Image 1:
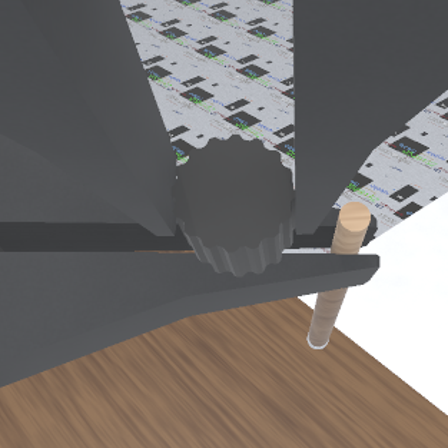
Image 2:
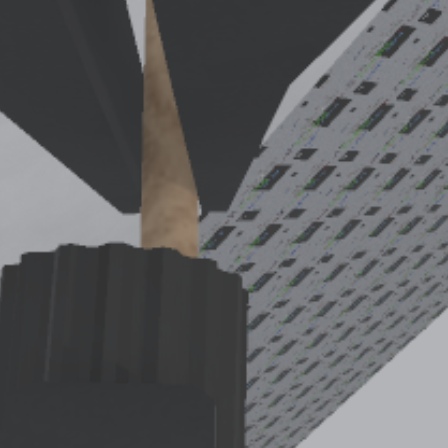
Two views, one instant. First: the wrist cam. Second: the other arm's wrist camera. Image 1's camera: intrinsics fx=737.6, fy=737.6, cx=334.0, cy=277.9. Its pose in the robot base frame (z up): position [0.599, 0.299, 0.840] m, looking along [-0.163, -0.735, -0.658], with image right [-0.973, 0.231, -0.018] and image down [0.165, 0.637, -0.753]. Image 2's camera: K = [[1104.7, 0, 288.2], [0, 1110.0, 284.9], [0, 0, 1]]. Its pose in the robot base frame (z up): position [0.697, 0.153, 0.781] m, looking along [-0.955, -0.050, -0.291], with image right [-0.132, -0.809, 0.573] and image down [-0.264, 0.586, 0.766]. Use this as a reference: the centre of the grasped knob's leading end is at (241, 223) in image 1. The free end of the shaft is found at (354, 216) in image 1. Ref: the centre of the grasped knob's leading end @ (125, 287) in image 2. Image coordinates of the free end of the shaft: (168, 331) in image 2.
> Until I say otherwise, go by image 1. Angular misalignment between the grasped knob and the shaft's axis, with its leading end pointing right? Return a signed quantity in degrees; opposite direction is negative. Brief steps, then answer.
Leading end at (241, 223)
20 mm back along its center line: (233, 193)
If it were straight, that would be at (236, 190)
The difference has a component of 2.8 px left
At about 4.93 px/mm, that's 2.8 / 4.93 = 0.6 mm
Its back end leans asin(0.6 / 20) = 2° that way, so its leading end points right
Answer: 2
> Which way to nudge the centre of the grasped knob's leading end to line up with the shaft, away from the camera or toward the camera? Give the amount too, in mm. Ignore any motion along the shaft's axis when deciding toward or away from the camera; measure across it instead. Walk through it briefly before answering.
Image 1: leading end at (241, 223), shaft at (354, 216)
Image 2: leading end at (125, 287), shaft at (168, 331)
Let g be the gap along the axis, d the offset away from image 1's camera, and s the offset to the right in image 1
s ≈ -26.3 mm
In image 1 it looks -9.1 mm out along the axis: 0.36 g + 0.91 d + 0.19 s = -9.1
In image 2 it looks -4.5 mm out along the axis: 0.96 g + 0.01 d + 0.26 s = -4.5
Solving: g = 2.5 mm, d = -5.5 mm
Answer: Away, 5.5 mm
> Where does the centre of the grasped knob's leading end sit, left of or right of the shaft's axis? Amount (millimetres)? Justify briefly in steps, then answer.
Leading end at (241, 223), shaft at (354, 216)
Gap along the axis ≈ 2.6 mm
Pushed straight on, it lands at (241, 227)
Its miss has a component of 112.0 px left
Scale that way ≈ 4.25 px/mm
Offset = 112.0 / 4.25 = 26.4 mm
Answer: Left, 26.4 mm
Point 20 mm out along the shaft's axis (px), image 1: (364, 183)
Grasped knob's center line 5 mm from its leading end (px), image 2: (122, 334)
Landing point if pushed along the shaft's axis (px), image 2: (126, 263)
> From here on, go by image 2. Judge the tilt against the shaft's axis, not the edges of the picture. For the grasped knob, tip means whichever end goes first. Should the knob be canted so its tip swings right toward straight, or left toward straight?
Left
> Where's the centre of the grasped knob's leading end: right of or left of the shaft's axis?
Left
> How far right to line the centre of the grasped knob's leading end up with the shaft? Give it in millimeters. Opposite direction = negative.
4.9
